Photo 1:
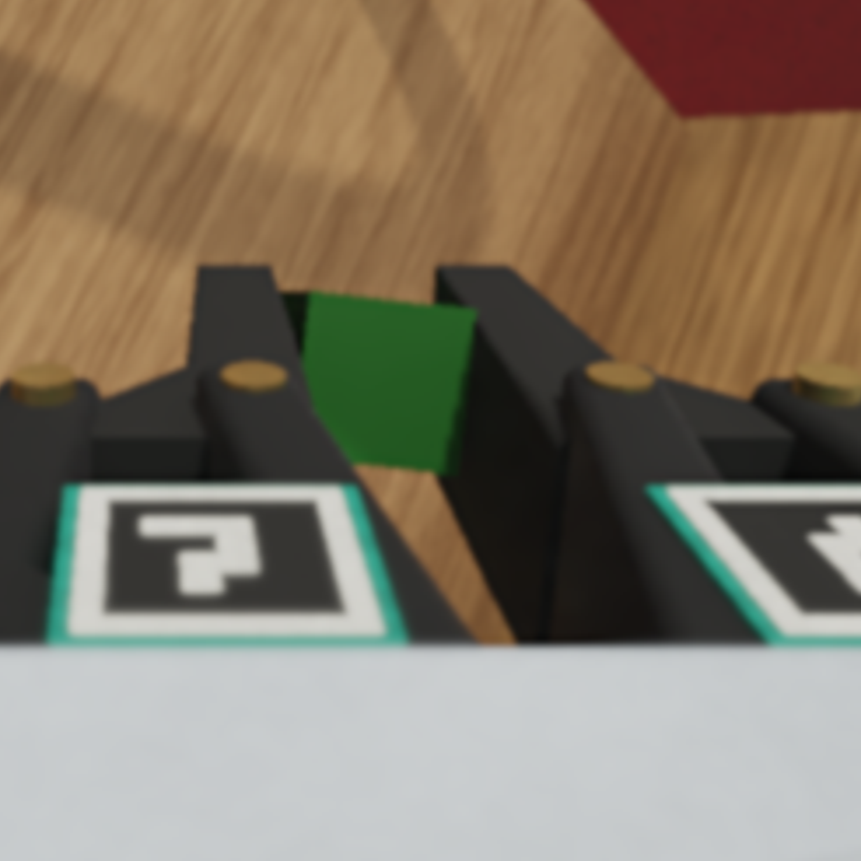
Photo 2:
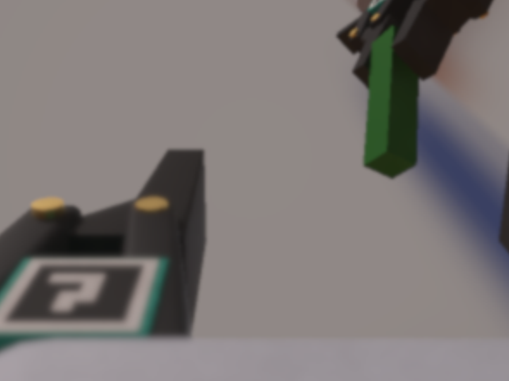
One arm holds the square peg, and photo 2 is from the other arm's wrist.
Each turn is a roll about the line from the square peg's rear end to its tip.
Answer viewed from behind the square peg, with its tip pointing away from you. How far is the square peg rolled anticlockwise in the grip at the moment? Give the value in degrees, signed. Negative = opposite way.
-7

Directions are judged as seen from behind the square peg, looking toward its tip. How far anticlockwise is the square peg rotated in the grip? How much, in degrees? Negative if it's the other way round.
-7

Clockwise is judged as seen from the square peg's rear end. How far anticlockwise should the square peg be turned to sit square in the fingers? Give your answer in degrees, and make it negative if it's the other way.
7
